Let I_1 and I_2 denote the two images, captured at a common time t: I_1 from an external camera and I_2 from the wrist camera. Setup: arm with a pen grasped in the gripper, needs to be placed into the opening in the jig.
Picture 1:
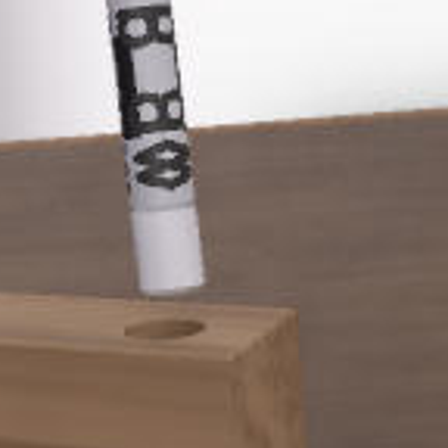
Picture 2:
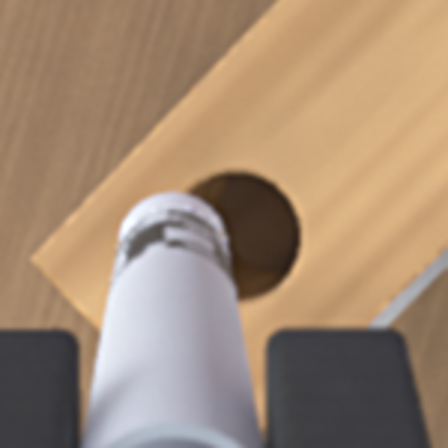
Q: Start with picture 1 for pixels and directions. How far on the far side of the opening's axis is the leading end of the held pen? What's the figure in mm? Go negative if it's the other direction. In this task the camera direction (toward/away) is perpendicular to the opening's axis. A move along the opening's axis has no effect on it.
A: -4.9
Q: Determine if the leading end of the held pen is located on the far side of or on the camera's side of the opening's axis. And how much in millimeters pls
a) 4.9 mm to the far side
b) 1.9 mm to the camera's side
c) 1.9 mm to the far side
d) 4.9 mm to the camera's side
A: d
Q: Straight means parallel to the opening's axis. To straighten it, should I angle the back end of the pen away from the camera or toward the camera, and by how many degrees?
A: Toward the camera, 10.5 degrees
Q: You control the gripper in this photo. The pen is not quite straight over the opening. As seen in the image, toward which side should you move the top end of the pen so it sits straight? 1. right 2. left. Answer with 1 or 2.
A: 1
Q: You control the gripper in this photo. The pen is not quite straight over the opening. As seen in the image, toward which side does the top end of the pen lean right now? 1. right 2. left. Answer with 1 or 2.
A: 2
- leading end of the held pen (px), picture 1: [173, 292]
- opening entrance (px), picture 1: [164, 328]
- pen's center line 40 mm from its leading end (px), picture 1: [144, 48]
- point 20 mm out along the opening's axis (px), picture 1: [155, 210]
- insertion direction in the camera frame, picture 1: [0.10, 0.98, 0.20]
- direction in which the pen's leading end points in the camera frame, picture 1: [0.12, 0.99, 0.01]
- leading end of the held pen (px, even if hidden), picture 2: [172, 244]
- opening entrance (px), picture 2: [236, 236]
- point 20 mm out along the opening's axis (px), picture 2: [201, 257]
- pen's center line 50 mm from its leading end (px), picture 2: [172, 319]
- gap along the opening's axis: 7.2 mm
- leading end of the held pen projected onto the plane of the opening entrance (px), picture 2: [185, 237]
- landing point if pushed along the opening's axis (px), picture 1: [176, 335]
